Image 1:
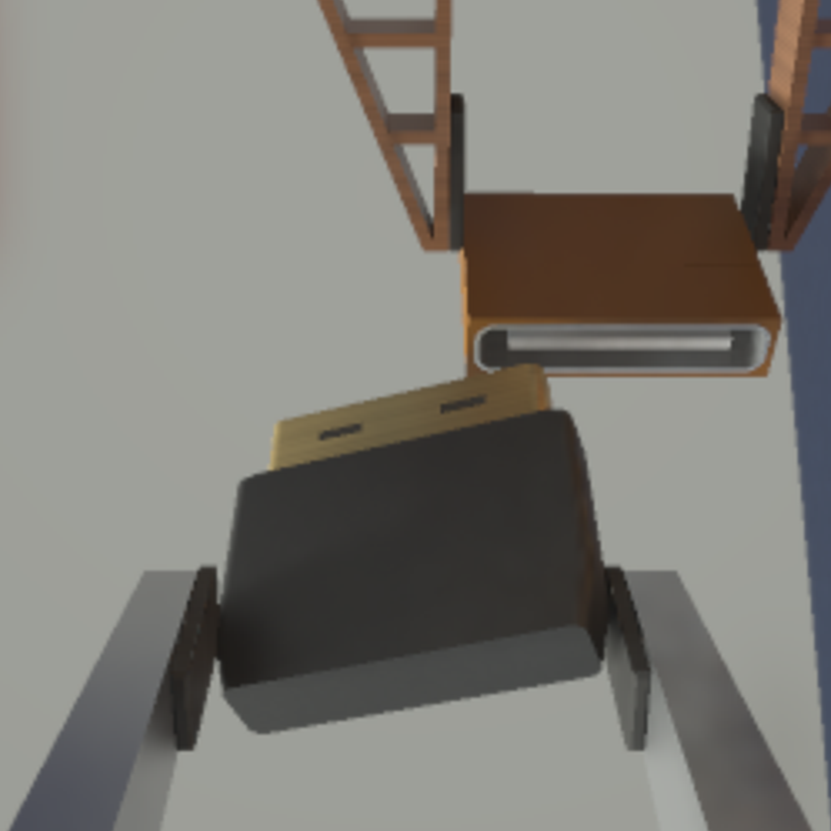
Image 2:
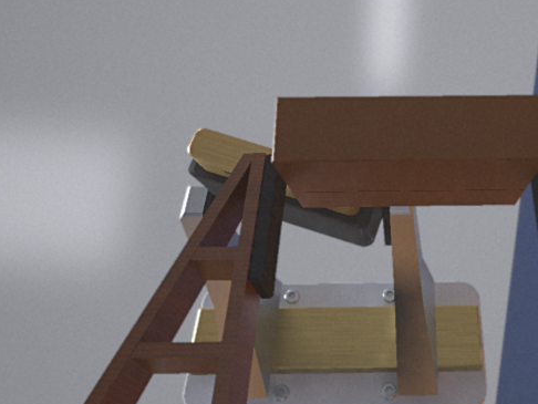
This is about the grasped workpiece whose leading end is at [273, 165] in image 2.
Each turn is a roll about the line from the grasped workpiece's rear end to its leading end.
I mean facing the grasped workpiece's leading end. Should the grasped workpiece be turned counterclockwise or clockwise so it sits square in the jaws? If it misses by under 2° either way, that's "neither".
Counterclockwise

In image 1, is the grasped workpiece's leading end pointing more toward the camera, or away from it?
Away

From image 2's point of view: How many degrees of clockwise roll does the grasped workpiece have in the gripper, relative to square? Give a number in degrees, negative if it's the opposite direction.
18

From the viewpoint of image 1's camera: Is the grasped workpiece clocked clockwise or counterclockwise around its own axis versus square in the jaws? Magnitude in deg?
18° counterclockwise

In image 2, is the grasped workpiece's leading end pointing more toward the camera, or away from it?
Toward
